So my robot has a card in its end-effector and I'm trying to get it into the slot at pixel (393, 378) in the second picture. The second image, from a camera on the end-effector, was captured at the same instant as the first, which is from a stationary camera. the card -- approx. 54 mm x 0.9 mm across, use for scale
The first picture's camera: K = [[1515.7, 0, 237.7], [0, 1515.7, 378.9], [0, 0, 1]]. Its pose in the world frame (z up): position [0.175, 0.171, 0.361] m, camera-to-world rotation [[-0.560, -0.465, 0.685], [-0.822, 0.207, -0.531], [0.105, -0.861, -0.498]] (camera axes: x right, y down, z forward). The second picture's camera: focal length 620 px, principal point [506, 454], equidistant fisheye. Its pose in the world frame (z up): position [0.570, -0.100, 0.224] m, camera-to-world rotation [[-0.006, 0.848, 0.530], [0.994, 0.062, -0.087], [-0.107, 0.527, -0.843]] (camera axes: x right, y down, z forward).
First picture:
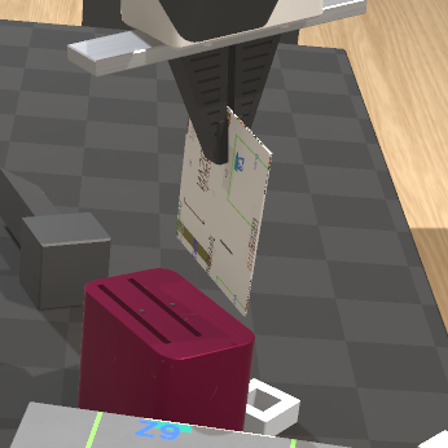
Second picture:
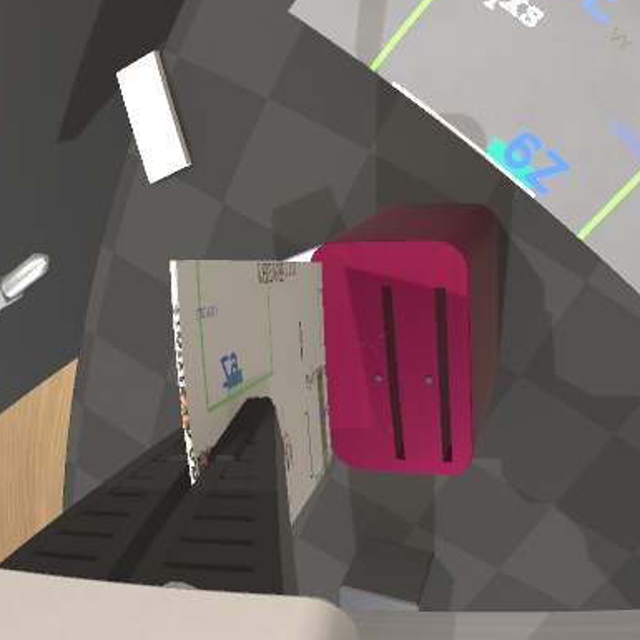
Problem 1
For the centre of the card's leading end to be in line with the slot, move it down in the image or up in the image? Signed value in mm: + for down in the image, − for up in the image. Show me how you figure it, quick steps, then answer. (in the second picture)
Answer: Tip at [324, 364], slot at [393, 378]
Gap along the axis ≈ 17.9 mm
Pushed straight in, it lands at [346, 339]
Its miss has a component of 38.6 px up in the image
Scale that way ≈ 3.16 px/mm
Offset = 38.6 / 3.16 = 12.2 mm
=> 12.2

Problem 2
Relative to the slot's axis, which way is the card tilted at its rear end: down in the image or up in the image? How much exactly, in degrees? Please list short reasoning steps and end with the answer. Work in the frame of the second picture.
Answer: Tip at [324, 364]
50 mm back along its center line: [267, 404]
If it were straight, that would be at [238, 466]
The difference has a component of 58.9 px up in the image
At about 4.55 px/mm, that's 58.9 / 4.55 = 12.9 mm
Its rear end leans asin(12.9 / 50) = 15° that way, so its tip points down in the image
=> Up, 15°

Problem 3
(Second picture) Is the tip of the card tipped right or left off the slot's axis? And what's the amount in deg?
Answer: Left, 10°

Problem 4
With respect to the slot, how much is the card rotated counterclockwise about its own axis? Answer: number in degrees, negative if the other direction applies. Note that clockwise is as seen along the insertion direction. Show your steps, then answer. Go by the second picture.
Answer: Across its tip, its midline runs from [320, 267] to [330, 456]
Matched to the slot, that would run from [321, 267] to [329, 456]
So it's rolled about 1° counterclockwise
=> 1
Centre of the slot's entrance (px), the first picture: [163, 306]
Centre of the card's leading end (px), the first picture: [209, 275]
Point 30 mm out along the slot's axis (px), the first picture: [169, 242]
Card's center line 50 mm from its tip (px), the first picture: [221, 184]
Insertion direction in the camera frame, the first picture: [-0.11, 0.86, 0.50]
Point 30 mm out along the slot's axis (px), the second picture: [362, 428]
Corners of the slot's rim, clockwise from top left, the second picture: [380, 286], [391, 286], [405, 459], [396, 459]
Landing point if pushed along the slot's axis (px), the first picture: [205, 313]
